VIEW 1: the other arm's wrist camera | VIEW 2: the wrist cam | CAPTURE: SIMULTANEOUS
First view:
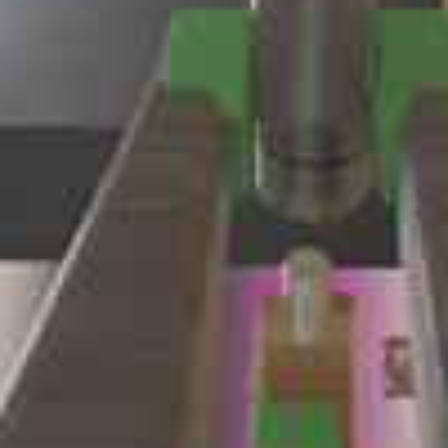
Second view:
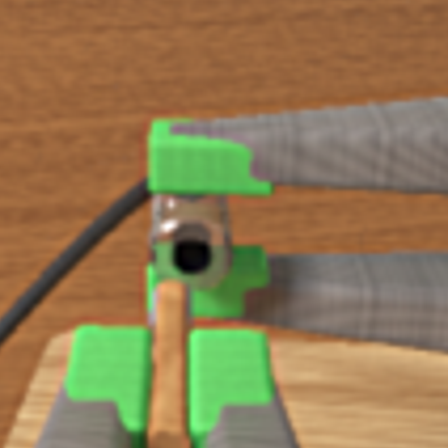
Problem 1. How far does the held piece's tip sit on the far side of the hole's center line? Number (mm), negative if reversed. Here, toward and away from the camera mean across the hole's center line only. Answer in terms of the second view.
-1
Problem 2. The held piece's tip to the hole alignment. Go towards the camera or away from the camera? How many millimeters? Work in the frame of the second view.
1 mm away
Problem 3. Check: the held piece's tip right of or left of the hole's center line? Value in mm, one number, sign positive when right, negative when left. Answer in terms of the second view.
-2
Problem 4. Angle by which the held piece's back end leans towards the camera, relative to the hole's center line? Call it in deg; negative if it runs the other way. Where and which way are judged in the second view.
0
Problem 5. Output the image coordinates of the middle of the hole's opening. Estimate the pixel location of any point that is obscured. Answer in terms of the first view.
[313, 184]
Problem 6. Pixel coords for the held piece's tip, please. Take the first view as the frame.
[307, 263]
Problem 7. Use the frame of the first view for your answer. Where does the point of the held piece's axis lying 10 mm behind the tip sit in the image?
[307, 341]
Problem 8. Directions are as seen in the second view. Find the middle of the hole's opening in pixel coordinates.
[191, 256]
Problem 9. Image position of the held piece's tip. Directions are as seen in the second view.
[172, 297]
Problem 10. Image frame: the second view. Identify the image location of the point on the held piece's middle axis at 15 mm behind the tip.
[170, 371]
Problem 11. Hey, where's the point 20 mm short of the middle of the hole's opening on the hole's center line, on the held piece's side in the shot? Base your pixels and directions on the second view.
[192, 343]
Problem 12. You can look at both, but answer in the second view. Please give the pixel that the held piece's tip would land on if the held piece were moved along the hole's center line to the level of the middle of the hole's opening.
[173, 252]
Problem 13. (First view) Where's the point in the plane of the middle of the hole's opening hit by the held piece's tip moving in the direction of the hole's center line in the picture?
[307, 168]
